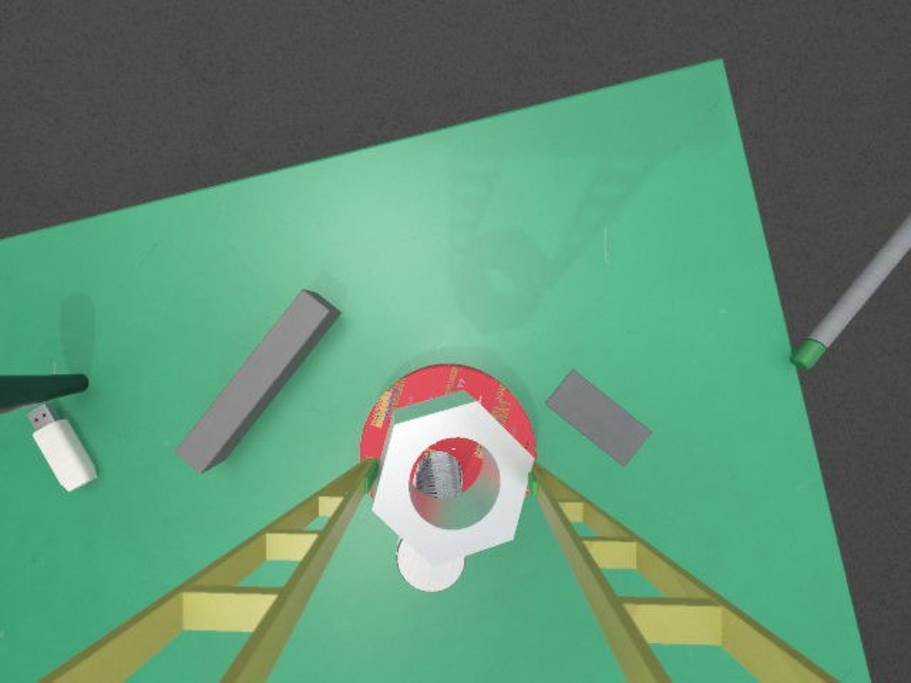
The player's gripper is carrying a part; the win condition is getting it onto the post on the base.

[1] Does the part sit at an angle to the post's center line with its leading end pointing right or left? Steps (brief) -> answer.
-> Leading end at (444, 459)
20 mm back along its center line: (454, 483)
If it were straight, that would be at (442, 483)
The difference has a component of 12.0 px right
At about 3.83 px/mm, that's 12.0 / 3.83 = 3.1 mm
Its rear end leans asin(3.1 / 20) = 9° that way, so its leading end points left
Final answer: left
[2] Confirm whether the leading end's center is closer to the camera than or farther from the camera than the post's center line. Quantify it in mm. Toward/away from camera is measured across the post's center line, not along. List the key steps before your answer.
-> Leading end at (444, 459), post at (431, 558)
Gap along the axis ≈ 6.1 mm
Pushed straight on, it lands at (444, 453)
Its miss has a component of 105.9 px closer to the camera
Scale that way ≈ 3.07 px/mm
Offset = 105.9 / 3.07 = 34.5 mm
Final answer: closer, 34.5 mm
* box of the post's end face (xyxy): [397, 525, 464, 591]
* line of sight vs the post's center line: 29 degrees
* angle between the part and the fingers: 9 degrees
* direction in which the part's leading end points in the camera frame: [-0.14, -0.01, 0.99]
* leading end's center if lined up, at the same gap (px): (429, 569)
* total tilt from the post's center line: 9 degrees
